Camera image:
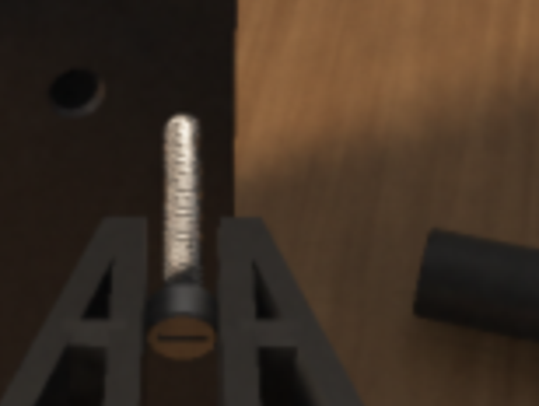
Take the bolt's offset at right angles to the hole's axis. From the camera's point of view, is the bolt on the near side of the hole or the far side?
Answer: The far side.
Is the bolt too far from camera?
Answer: Yes
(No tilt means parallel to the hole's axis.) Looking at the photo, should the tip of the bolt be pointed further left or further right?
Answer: It should be pointed further left.
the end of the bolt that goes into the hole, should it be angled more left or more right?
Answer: left
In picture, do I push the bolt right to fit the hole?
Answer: No
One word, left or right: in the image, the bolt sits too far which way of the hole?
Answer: right
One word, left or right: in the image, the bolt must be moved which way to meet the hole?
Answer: left
